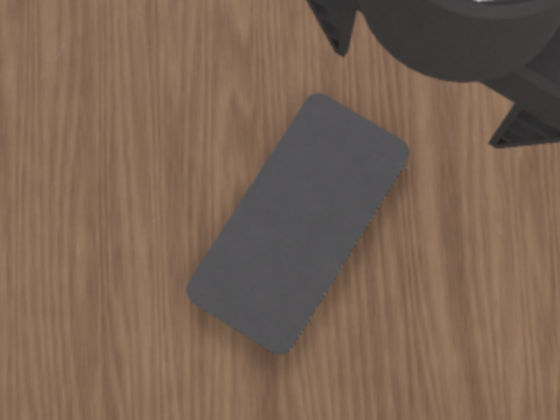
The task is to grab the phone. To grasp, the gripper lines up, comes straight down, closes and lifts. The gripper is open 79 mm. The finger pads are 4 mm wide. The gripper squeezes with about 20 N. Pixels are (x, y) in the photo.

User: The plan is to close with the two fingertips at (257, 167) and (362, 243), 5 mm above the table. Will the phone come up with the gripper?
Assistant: Yes
